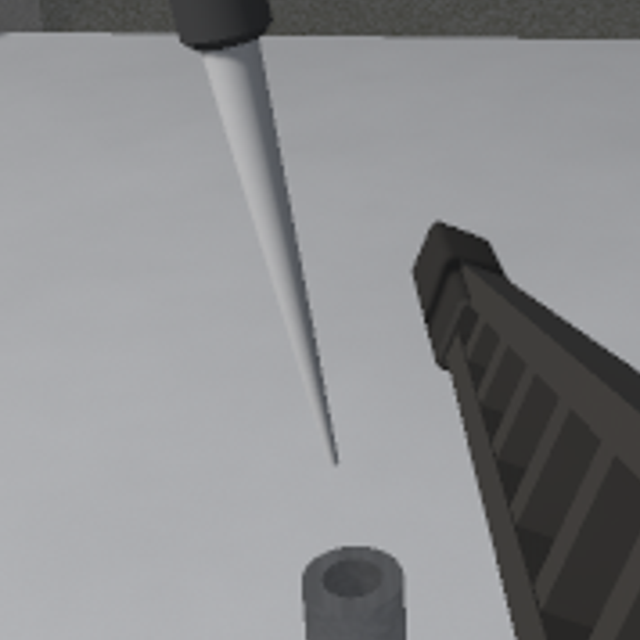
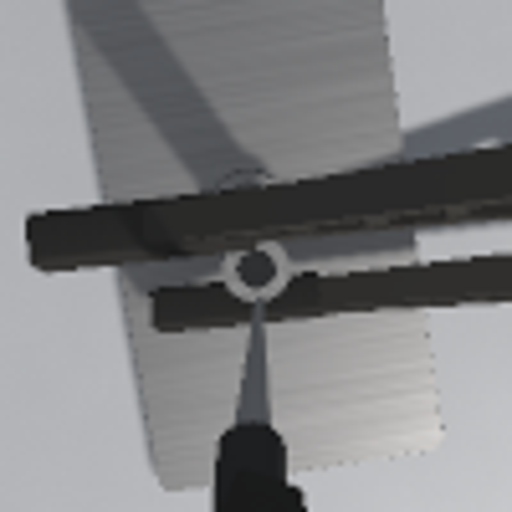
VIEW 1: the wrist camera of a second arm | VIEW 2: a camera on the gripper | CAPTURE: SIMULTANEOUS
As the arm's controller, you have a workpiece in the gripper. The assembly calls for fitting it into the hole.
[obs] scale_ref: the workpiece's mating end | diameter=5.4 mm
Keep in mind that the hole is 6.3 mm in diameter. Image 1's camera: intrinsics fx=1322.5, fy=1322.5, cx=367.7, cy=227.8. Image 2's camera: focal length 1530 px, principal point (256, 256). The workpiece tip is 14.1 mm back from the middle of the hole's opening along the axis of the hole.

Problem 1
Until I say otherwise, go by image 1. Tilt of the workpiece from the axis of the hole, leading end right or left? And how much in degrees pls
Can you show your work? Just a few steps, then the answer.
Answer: Leading end at (333, 463)
30 mm back along its center line: (264, 183)
If it were straight, that would be at (313, 185)
The difference has a component of 49.6 px left
At about 10.91 px/mm, that's 49.6 / 10.91 = 4.5 mm
Its back end leans asin(4.5 / 30) = 9° that way, so its leading end points right
=> right, 9°
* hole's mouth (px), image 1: (352, 577)
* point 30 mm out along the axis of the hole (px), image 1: (335, 323)
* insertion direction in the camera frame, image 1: [0.05, 0.91, 0.40]
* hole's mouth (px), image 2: (256, 269)
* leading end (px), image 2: (259, 299)
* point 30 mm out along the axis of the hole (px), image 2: (263, 322)
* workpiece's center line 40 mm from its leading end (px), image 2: (252, 432)
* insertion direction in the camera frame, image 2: [-0.03, -0.24, 0.97]
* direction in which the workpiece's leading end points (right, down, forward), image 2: [0.02, -0.39, 0.92]
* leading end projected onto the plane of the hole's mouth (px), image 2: (256, 276)
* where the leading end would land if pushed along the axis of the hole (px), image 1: (342, 577)
